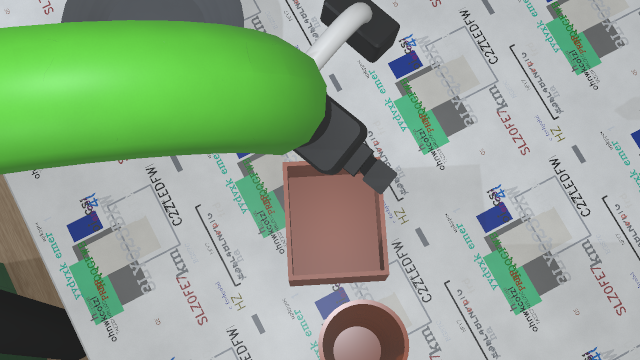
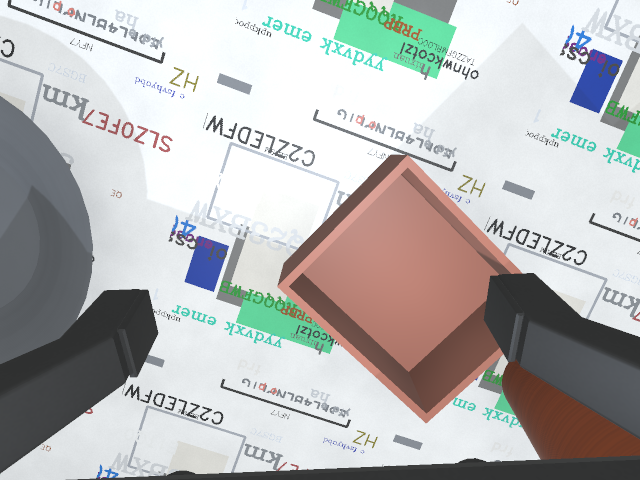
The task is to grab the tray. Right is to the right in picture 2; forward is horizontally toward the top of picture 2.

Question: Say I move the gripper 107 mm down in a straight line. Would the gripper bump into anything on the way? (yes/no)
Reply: no
